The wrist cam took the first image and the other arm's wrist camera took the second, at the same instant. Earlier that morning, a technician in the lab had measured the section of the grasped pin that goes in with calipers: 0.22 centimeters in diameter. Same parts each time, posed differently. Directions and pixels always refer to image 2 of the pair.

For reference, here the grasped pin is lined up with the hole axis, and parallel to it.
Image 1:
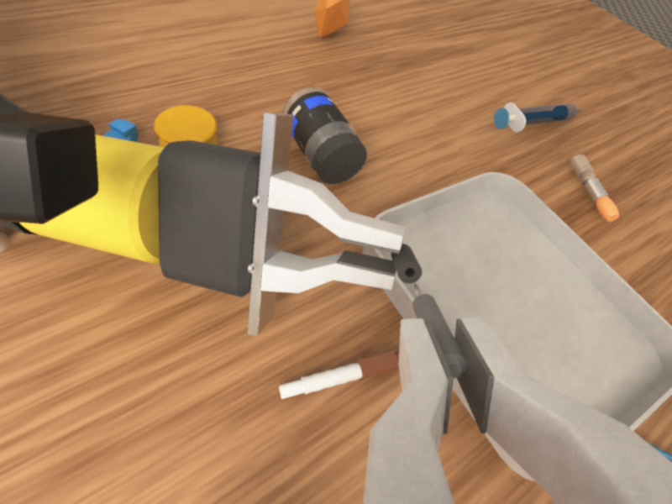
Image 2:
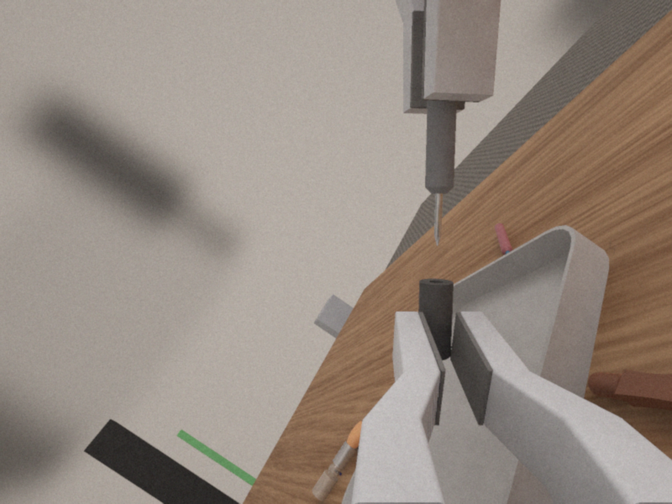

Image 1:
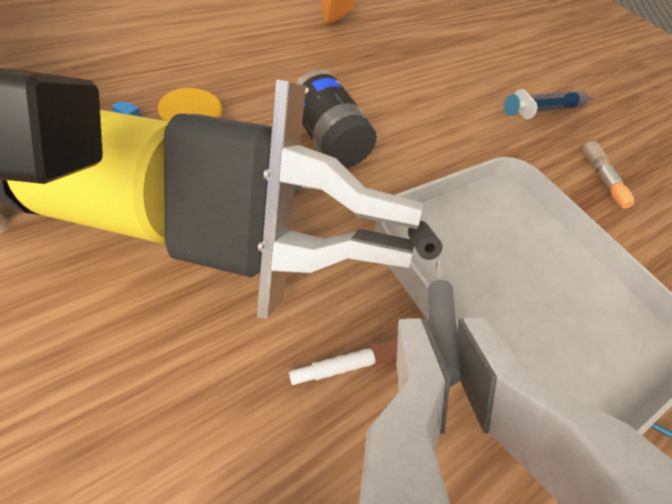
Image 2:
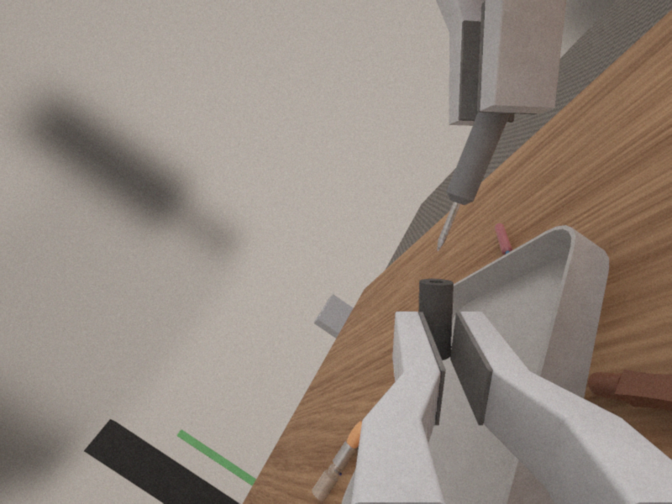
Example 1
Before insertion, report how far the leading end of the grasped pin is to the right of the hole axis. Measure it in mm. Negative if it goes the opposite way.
0.1

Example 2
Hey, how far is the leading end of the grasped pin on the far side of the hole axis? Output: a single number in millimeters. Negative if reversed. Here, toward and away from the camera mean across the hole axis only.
1.5

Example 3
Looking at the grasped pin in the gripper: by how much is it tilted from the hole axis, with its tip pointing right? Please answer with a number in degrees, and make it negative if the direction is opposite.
-20

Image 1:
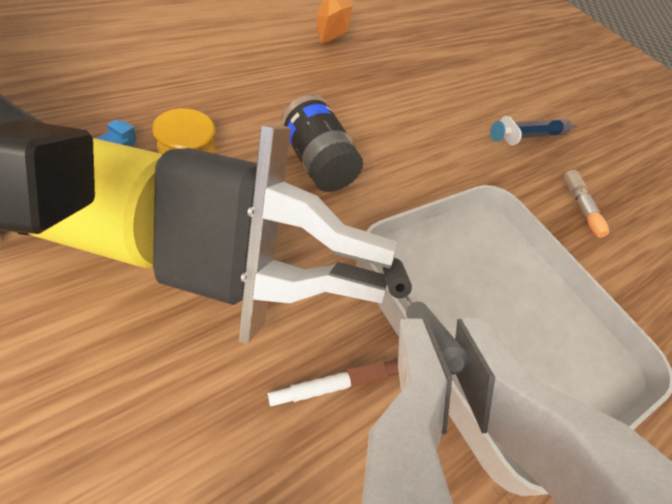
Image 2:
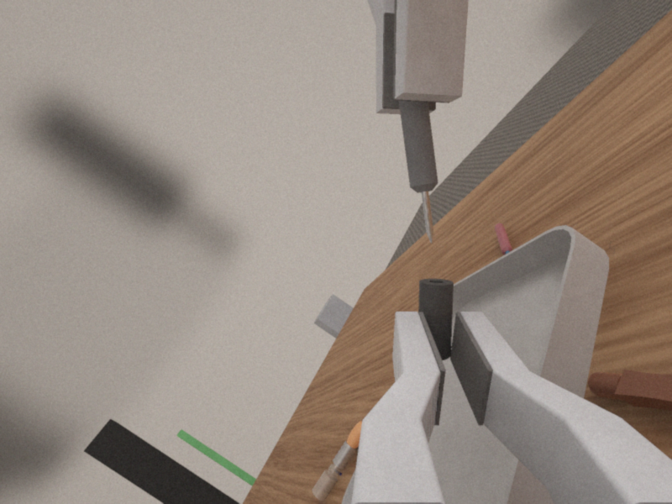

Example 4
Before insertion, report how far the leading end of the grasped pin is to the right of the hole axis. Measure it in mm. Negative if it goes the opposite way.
-1.8

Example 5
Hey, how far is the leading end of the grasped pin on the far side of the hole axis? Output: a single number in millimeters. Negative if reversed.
-0.7

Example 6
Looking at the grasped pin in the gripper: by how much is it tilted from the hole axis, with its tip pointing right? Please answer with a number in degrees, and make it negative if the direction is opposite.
9
